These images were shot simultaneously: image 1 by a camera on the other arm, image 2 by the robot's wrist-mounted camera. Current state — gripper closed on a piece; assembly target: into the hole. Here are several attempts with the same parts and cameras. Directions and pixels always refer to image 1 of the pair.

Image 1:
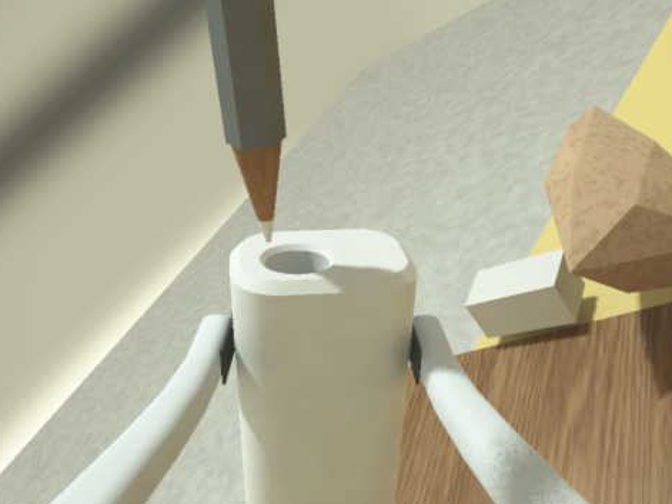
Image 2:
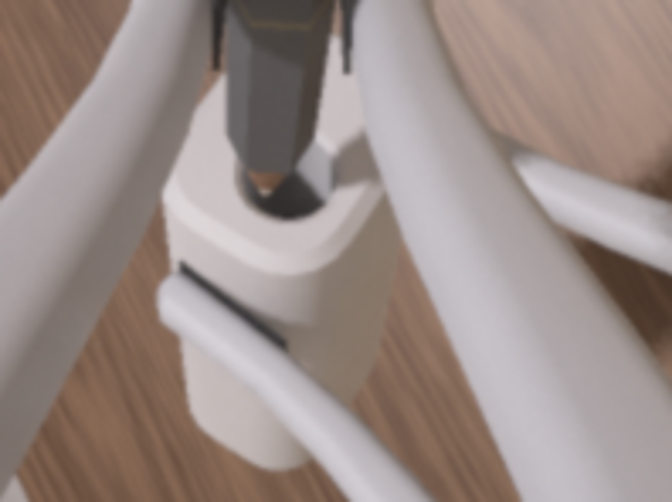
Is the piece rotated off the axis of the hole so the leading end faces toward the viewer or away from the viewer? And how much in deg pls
Away, 5°

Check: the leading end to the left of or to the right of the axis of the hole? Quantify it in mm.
Left, 5 mm

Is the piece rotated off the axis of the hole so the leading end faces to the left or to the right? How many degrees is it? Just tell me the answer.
Right, 4°
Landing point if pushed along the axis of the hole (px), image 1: x=269, y=258
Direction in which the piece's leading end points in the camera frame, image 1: [0.06, 0.80, 0.59]

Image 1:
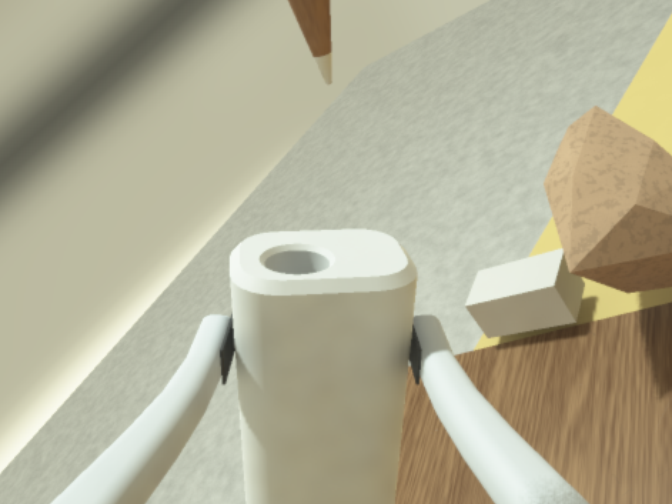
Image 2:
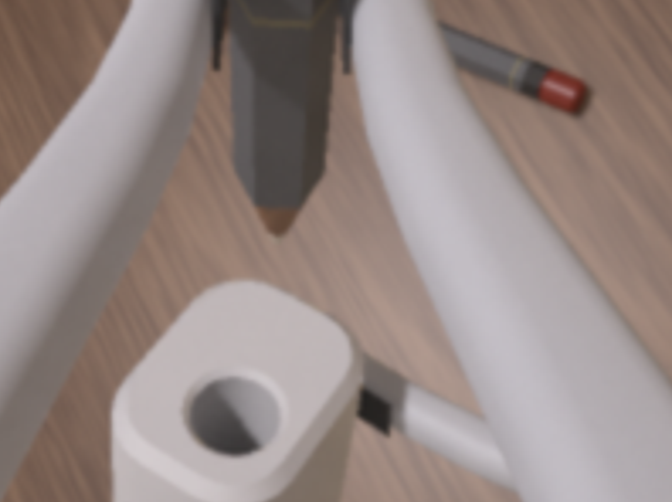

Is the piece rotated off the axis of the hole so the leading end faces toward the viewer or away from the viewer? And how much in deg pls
Away, 8°

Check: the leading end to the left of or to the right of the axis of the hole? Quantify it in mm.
Right, 5 mm

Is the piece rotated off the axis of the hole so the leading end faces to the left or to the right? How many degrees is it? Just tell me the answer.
Right, 14°
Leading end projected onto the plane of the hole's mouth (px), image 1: x=326, y=259
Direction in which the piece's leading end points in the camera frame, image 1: [0.23, 0.75, 0.62]

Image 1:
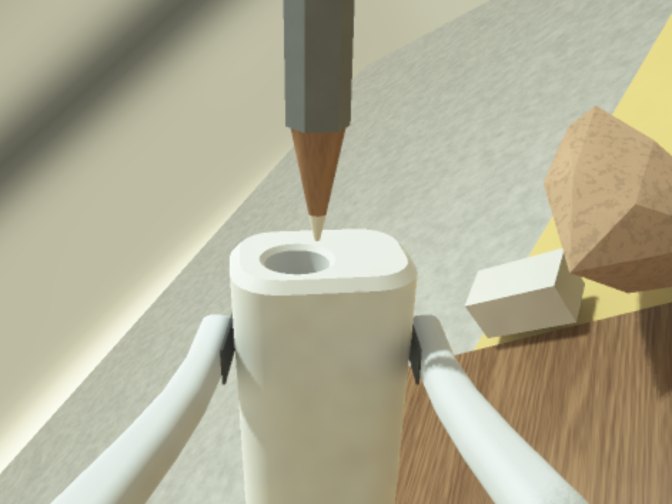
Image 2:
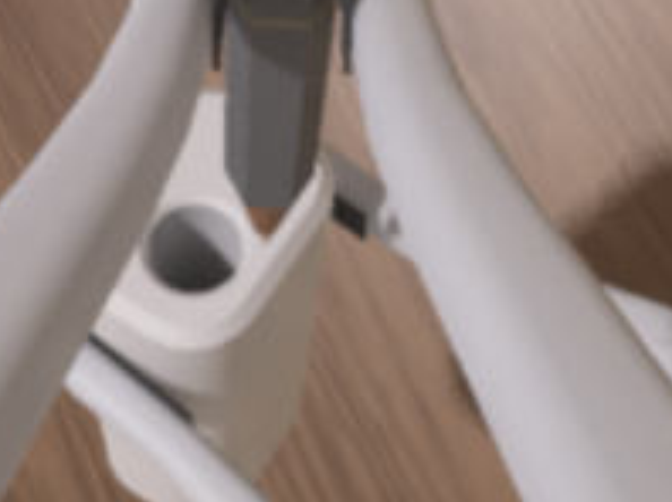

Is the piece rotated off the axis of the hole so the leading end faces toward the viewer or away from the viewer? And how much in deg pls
0°

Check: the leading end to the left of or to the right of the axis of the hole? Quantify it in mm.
Right, 3 mm

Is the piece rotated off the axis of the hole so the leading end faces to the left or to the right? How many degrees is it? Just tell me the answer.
0°
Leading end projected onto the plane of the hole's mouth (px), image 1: x=316, y=277
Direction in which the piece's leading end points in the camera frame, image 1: [-0.01, 0.86, 0.52]

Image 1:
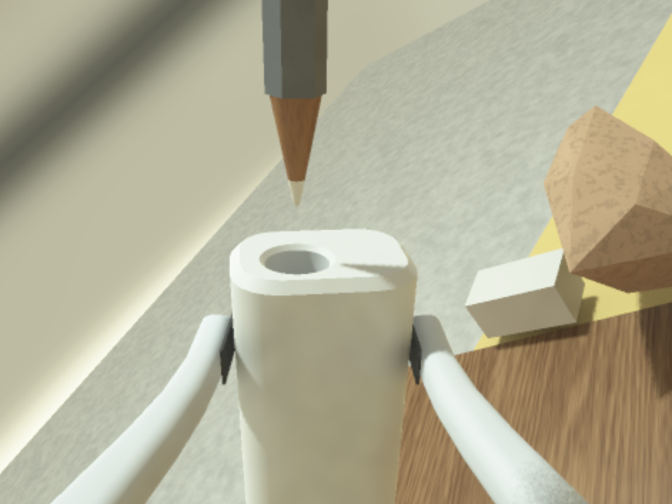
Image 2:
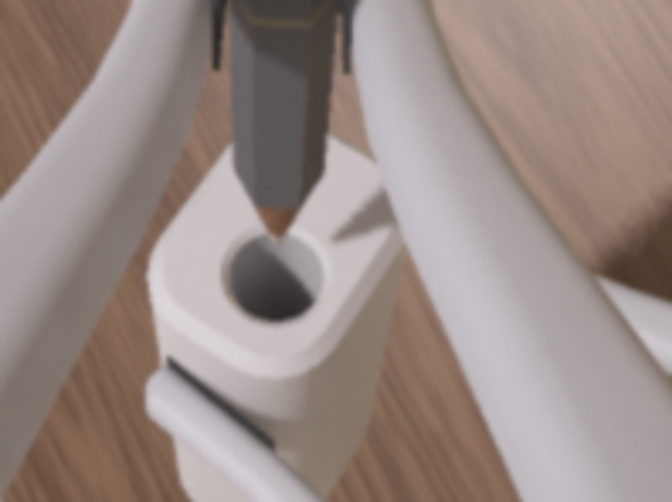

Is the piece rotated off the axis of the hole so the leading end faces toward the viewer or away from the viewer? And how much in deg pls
0°

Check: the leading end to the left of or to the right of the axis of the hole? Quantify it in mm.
0 mm

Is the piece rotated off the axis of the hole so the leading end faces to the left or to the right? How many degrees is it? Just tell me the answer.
0°
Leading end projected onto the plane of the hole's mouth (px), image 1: x=297, y=258
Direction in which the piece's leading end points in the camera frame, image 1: [-0.01, 0.86, 0.52]

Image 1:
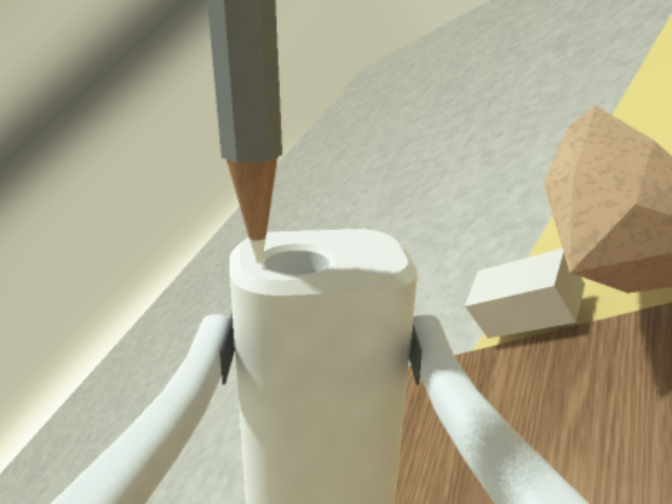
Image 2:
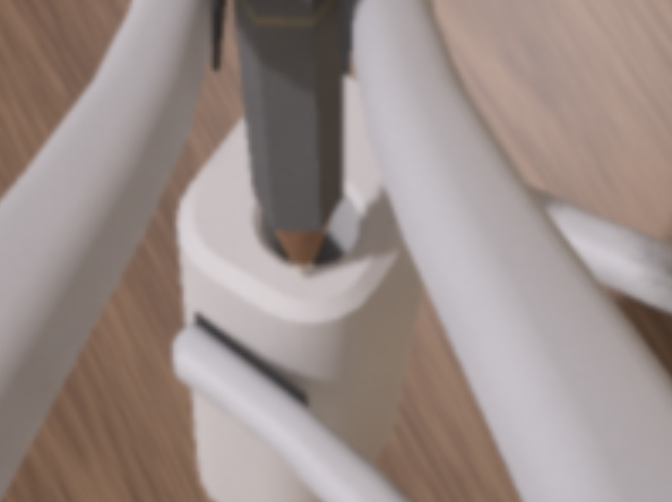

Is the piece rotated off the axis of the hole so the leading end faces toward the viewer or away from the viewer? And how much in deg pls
Toward, 3°

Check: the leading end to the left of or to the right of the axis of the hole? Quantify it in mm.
Left, 7 mm

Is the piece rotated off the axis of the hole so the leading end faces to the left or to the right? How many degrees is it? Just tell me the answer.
Right, 1°
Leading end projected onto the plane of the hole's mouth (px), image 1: x=259, y=267
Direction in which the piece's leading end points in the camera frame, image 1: [0.02, 0.88, 0.48]
